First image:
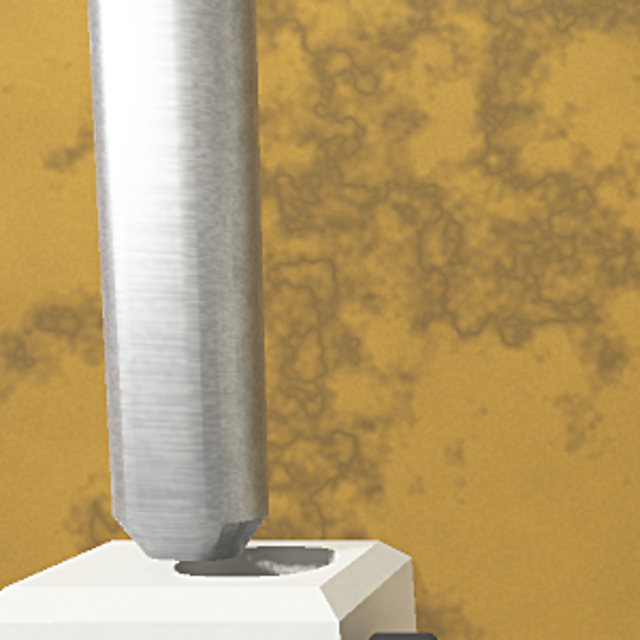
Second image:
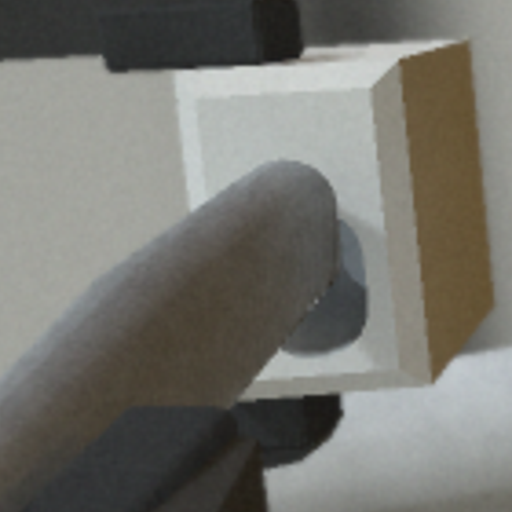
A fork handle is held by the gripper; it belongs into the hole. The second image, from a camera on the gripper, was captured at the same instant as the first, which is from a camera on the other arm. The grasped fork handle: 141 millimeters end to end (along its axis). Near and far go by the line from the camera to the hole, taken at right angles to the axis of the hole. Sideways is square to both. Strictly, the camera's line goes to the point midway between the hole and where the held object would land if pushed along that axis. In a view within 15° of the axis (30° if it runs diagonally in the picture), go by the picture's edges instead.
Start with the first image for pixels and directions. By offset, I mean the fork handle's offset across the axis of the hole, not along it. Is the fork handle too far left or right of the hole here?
left
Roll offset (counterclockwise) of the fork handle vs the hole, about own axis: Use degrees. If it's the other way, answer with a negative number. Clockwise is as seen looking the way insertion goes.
-2.1
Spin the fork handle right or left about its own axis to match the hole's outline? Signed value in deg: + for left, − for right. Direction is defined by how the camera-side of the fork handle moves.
-2.1
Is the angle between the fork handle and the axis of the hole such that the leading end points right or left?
Left
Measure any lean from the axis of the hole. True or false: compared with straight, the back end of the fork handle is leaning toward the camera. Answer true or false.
false
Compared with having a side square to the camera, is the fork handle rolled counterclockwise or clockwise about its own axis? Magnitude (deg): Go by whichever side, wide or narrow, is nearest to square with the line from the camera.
Clockwise, 29.2 deg
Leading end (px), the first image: x=194, y=554
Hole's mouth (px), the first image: x=258, y=560
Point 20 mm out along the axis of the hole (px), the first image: x=238, y=354
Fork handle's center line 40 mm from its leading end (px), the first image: x=178, y=123
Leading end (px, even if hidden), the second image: x=296, y=224
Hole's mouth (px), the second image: x=309, y=283
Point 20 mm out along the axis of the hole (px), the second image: x=250, y=324
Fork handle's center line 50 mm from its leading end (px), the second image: x=153, y=357
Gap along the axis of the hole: 1 mm
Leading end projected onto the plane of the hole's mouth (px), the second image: x=298, y=223
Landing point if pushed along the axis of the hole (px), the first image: x=194, y=561
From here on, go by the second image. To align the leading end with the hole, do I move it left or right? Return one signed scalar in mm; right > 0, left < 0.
+1
